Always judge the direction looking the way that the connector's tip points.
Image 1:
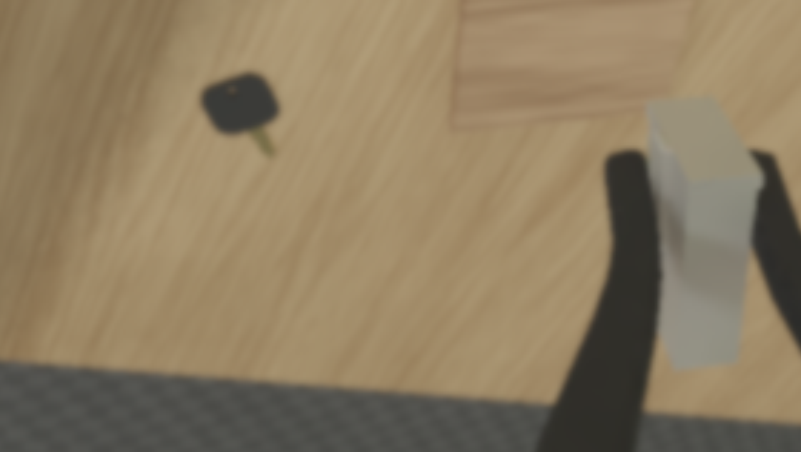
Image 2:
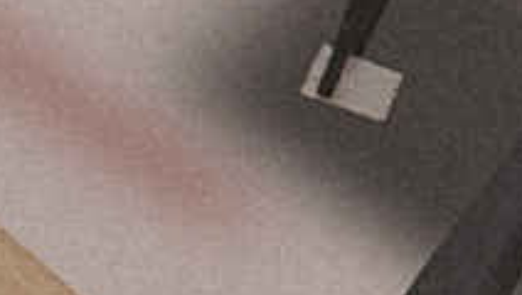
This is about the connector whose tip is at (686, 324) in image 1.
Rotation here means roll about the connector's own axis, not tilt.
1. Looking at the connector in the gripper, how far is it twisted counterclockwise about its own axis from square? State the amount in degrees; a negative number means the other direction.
9
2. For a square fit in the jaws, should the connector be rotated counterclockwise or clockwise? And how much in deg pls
clockwise, 9°
